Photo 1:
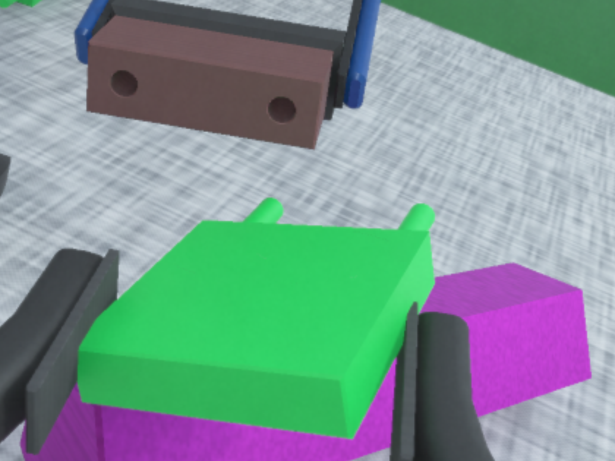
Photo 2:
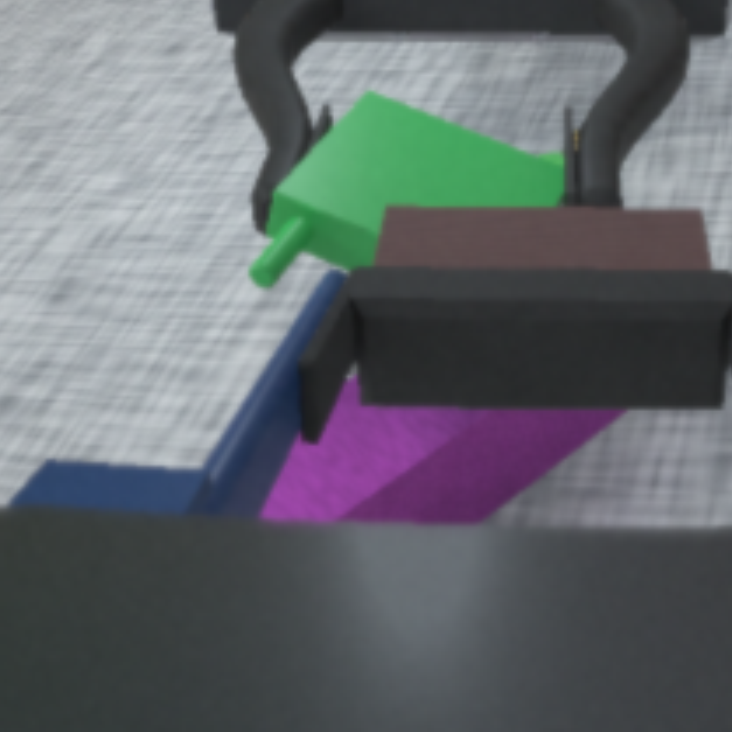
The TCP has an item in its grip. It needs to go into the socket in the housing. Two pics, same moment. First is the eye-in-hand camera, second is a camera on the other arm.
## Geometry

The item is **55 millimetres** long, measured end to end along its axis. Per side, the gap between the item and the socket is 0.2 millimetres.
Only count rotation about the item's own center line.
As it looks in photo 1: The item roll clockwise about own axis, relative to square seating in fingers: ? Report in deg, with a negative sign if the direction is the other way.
-16
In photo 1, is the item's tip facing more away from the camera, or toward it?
away
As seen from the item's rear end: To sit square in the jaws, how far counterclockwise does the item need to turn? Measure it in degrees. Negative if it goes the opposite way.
-16
